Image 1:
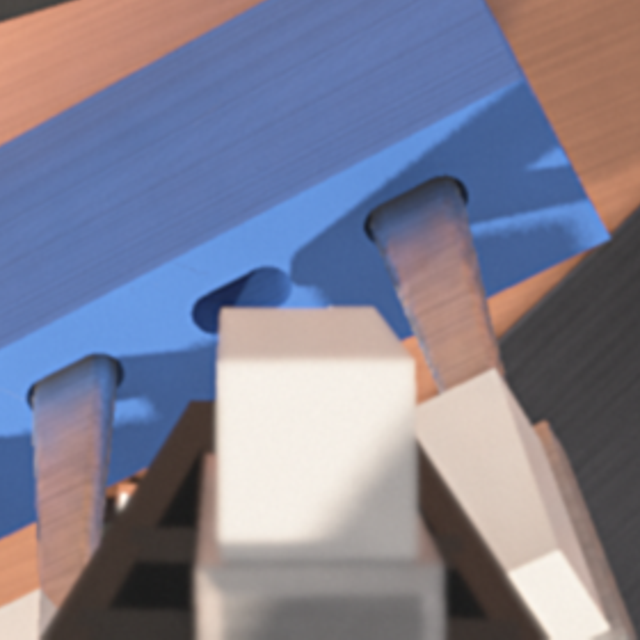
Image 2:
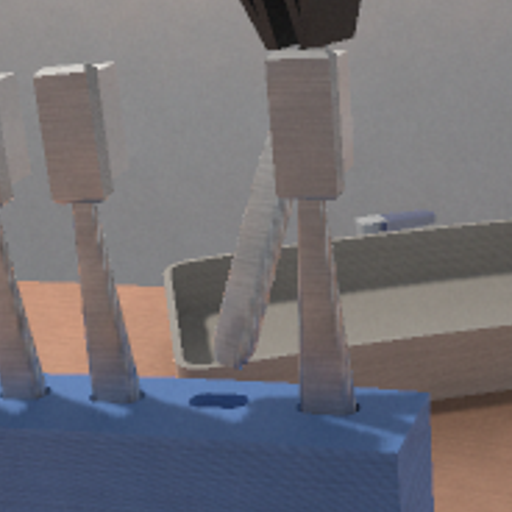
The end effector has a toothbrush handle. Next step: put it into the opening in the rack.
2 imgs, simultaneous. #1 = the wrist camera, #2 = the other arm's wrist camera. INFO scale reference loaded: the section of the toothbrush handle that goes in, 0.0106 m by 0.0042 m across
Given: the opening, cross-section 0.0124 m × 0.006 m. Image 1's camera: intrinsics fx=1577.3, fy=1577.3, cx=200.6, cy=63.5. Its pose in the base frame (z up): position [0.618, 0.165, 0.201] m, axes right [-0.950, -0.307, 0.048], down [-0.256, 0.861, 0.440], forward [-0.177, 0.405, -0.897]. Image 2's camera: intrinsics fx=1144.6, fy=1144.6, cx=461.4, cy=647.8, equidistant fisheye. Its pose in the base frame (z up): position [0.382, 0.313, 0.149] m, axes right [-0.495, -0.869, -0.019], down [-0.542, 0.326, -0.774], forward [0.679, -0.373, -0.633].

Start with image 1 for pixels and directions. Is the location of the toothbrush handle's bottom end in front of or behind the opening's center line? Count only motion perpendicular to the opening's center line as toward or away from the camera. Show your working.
Image 1: leading end at [270, 325], opening at [241, 300]
Image 2: leading end at [229, 366], opening at [218, 400]
Let g be the gap along the axis, d the offset away from image 1's camera, and s the offset to the right in image 1
s ≈ 2.7 mm
In image 1 it looks 3.0 mm out along the axis: 0.57 g + 0.82 d - 0.01 s = 3.0
In image 2 it looks 6.2 mm out along the axis: 0.9 g - 0.28 d - 0.33 s = 6.2
Solving: g = 7.4 mm, d = -1.5 mm
Answer: In front
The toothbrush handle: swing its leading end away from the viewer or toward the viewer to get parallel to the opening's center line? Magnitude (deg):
Toward, 29 deg
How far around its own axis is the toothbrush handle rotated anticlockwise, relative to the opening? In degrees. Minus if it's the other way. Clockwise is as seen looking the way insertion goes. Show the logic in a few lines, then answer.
Across its leading end, its midline runs from [241, 326] to [298, 325]
Matched to the opening, that would run from [245, 340] to [294, 311]
So it's rolled about 30° clockwise
Answer: -30
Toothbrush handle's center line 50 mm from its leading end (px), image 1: [284, 408]
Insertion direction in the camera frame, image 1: [-0.05, -0.44, 0.90]
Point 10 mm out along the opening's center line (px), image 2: [212, 353]
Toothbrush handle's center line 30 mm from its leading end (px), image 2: [267, 212]
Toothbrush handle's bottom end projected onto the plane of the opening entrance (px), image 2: [233, 400]
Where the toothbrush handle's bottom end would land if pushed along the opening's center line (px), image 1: [264, 287]
